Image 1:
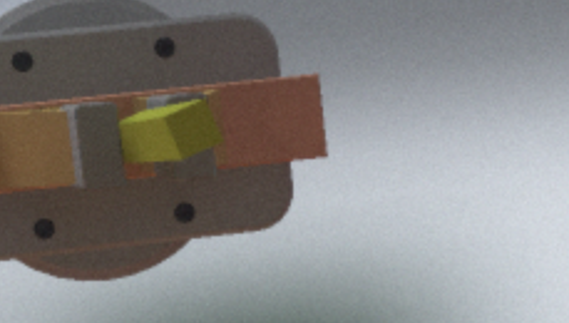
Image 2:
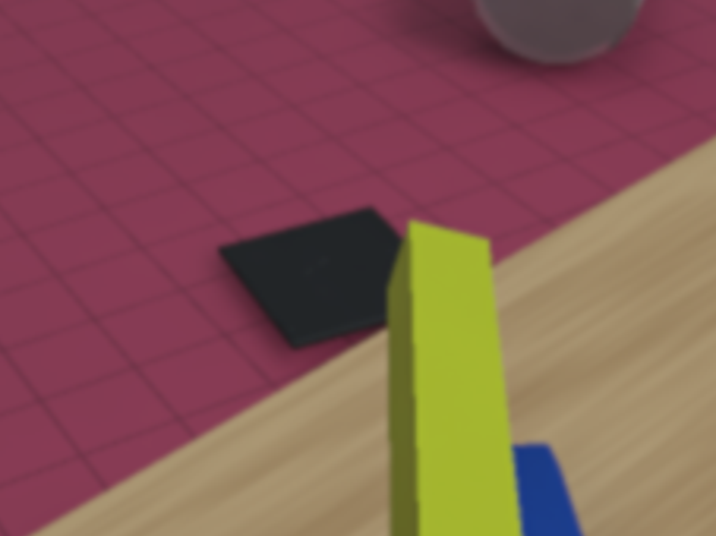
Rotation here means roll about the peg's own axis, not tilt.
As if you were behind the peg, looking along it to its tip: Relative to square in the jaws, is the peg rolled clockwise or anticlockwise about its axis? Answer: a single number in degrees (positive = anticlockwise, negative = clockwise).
-17
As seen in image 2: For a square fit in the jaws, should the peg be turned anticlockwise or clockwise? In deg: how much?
17° anticlockwise
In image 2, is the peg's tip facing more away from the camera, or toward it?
Away
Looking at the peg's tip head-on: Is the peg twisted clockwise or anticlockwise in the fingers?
Anticlockwise
